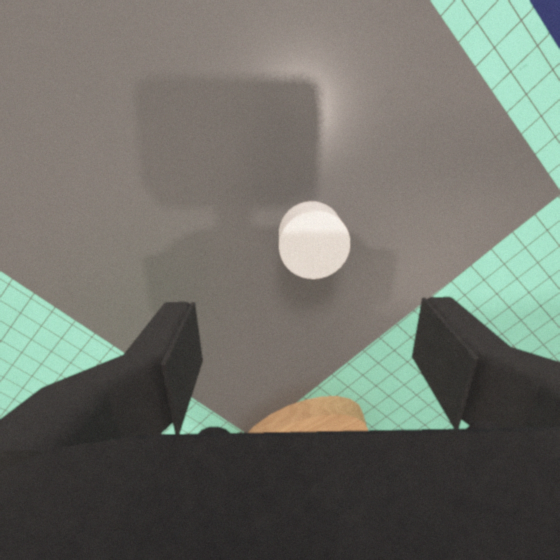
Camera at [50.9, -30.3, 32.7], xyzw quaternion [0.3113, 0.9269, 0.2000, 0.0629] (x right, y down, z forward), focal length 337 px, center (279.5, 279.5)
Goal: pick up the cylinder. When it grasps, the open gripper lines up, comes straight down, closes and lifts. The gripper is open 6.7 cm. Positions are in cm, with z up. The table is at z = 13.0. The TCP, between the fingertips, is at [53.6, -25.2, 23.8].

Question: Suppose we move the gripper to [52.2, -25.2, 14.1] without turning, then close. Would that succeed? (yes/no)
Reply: yes

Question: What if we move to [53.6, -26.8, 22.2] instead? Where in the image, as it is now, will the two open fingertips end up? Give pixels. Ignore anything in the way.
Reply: [177, 274] and [376, 270]

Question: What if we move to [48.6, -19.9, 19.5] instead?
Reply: [384, 301] and [535, 298]

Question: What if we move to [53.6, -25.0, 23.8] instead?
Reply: [203, 336] and [419, 332]

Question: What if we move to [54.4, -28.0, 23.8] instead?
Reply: [111, 281] and [344, 277]
